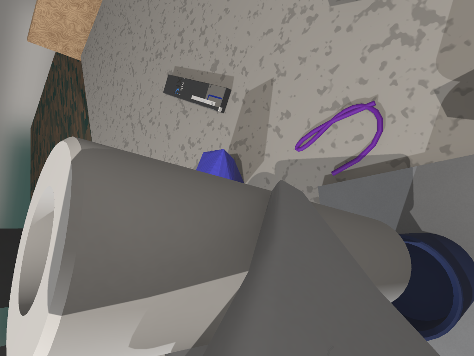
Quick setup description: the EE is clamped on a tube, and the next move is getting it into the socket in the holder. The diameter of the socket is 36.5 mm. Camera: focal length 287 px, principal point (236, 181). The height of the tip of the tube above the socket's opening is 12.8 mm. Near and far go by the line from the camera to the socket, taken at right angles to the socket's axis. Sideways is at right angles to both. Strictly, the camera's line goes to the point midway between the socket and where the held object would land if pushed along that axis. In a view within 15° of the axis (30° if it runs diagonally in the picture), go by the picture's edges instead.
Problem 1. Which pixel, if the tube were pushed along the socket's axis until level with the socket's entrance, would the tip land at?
(374, 258)

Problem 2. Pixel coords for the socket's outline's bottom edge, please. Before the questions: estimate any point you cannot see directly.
(422, 332)

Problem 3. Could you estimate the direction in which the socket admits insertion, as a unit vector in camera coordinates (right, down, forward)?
[0.71, 0.11, 0.69]

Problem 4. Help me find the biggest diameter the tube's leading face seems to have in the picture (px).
93

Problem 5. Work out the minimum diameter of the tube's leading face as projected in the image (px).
82

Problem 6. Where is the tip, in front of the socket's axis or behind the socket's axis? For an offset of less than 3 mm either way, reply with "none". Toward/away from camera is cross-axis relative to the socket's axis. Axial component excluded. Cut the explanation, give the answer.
behind

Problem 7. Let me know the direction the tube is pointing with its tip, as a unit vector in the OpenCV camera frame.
[0.73, 0.20, 0.66]

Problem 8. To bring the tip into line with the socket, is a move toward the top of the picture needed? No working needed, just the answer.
no

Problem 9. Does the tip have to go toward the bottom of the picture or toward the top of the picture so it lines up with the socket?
down

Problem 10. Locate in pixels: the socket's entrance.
(399, 285)

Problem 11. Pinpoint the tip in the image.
(363, 260)

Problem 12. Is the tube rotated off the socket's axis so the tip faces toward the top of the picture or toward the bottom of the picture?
down

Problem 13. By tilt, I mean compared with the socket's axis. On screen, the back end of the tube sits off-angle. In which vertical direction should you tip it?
Down

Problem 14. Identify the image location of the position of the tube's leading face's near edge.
(406, 245)

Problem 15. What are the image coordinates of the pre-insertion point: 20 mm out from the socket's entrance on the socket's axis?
(382, 293)
